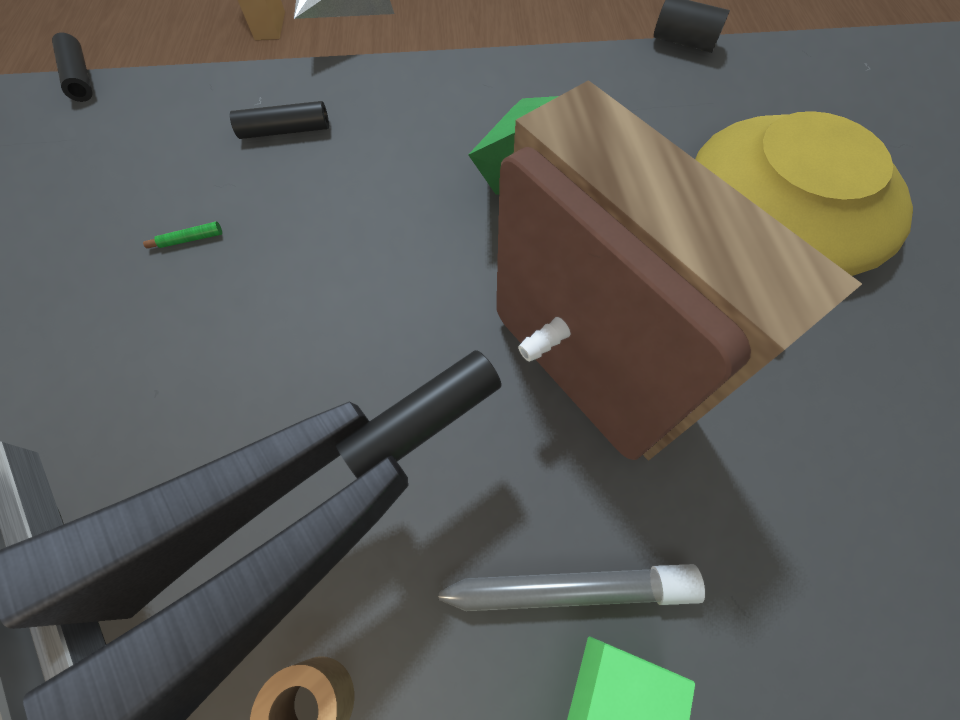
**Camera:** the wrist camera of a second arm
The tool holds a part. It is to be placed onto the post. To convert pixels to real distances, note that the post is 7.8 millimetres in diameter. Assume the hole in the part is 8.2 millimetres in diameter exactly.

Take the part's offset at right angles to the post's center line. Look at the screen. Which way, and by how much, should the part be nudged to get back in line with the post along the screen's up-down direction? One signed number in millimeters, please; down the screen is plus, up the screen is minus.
+2.6 mm
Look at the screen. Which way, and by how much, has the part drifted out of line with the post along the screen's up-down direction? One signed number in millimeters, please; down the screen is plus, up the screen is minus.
-2.6 mm
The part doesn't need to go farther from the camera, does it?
Yes, it does.
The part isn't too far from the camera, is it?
No, it isn't.
